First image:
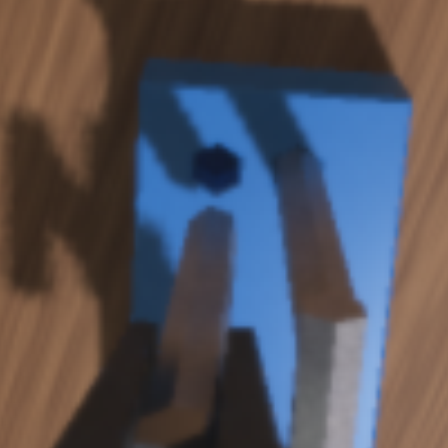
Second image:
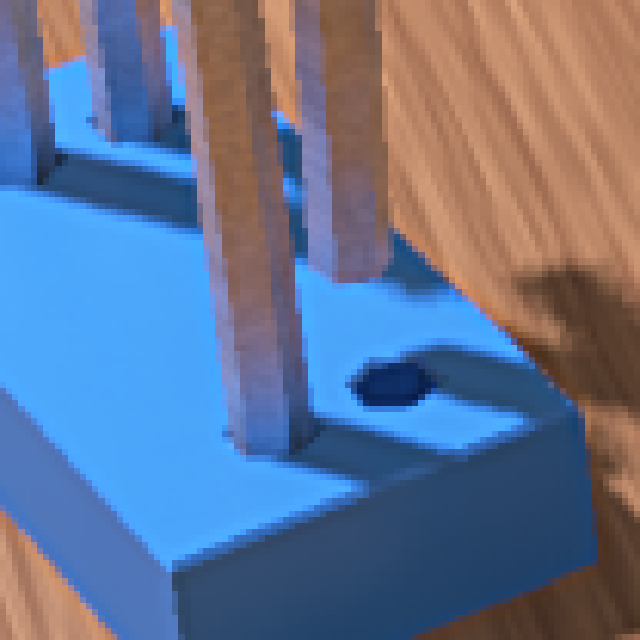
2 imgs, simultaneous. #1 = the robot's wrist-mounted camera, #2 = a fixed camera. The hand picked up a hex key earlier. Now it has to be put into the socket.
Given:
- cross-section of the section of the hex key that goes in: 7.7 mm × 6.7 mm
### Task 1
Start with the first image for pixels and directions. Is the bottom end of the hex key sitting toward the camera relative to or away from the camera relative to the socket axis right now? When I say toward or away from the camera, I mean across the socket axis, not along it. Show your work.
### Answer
The first image: tip at [213, 228], socket at [216, 169]
The second image: tip at [350, 264], socket at [393, 381]
Let g be the gap along the axis, d the offset away from the first image's camera, and s the offset to the right in the first image
s ≈ -0.2 mm
In the first image it looks 8.8 mm out along the axis: 0.29 g + 0.96 d = 8.8
In the second image it looks 10.9 mm out along the axis: 0.81 g + 0.53 d - 0.26 s = 10.9
Solving: g = 9.2 mm, d = 6.4 mm
Answer: Away

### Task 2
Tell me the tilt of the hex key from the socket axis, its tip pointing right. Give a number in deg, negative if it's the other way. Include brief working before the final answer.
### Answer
Tip at [213, 228]
50 mm back along its center line: [190, 376]
If it were straight, that would be at [208, 391]
The difference has a component of 18.6 px left
At about 9.55 px/mm, that's 18.6 / 9.55 = 1.9 mm
Its back end leans asin(1.9 / 50) = 2° that way, so its tip points right
Answer: 2

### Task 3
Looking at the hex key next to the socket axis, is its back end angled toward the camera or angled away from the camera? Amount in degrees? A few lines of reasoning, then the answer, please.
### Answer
Tip at [213, 228]
50 mm back along its center line: [190, 376]
If it were straight, that would be at [208, 391]
The difference has a component of 14.7 px toward the camera
At about 8.55 px/mm, that's 14.7 / 8.55 = 1.7 mm
Its back end leans asin(1.7 / 50) = 2° that way, so its tip points away from the camera
Answer: Toward, 2°
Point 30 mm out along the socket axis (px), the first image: [214, 238]
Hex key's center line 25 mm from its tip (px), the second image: [337, 34]
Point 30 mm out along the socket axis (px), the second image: [361, 106]
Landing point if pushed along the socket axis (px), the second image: [360, 348]
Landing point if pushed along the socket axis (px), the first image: [214, 208]
